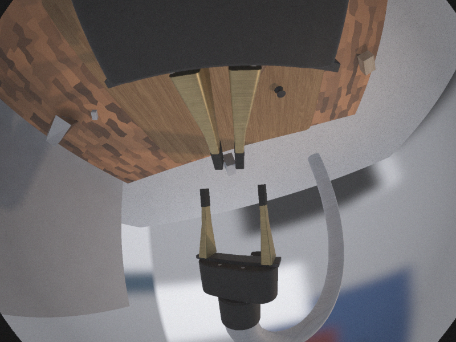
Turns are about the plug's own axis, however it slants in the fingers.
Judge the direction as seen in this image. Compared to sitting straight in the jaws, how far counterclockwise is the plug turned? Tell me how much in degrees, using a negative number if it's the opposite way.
18.2
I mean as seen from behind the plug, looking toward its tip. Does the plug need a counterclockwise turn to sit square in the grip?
No
